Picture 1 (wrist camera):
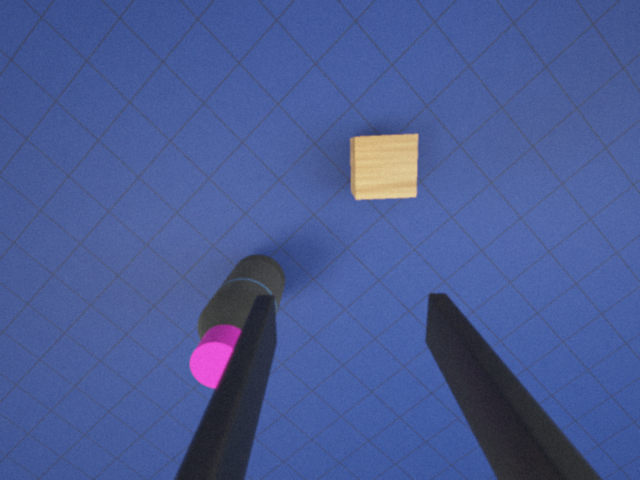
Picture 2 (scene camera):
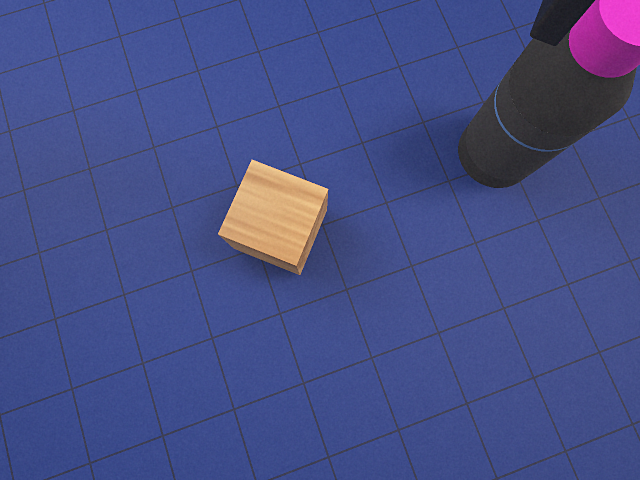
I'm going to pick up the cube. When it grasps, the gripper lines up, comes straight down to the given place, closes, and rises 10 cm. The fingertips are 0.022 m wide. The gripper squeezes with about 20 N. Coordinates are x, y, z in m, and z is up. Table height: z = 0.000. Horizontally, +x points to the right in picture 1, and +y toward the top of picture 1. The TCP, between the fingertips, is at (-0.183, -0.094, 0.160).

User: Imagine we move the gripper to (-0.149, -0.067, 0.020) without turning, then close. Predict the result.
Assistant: It's held firmly, and lifts cleanly.

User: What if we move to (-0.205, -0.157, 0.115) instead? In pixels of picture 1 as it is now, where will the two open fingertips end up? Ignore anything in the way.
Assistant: (253, 382) and (356, 381)

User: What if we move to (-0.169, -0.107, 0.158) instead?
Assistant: (312, 345) and (457, 344)
